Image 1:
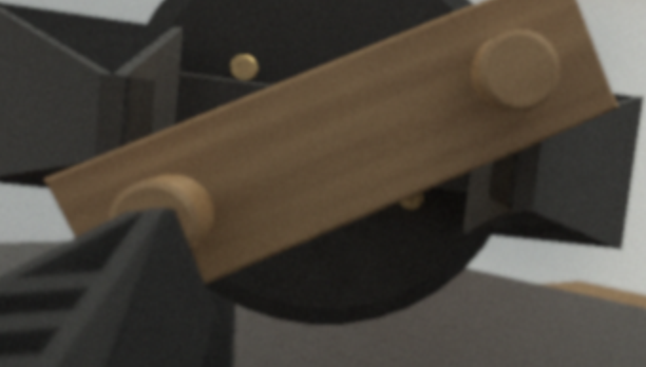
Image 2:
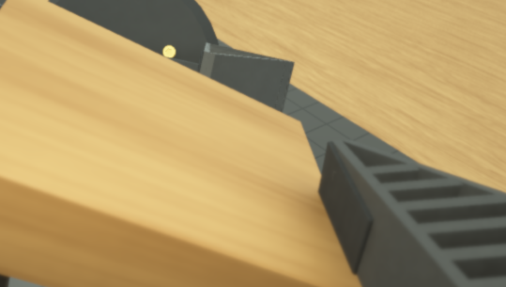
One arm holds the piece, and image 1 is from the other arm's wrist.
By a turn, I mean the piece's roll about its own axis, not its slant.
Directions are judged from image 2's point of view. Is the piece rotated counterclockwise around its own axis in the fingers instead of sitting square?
No

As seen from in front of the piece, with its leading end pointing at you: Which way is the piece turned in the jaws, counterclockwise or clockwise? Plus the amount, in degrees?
Counterclockwise, 30°

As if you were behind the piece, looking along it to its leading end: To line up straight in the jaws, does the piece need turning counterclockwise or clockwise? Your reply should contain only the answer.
Counterclockwise

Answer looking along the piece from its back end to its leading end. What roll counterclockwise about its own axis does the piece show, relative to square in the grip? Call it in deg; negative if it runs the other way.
-30
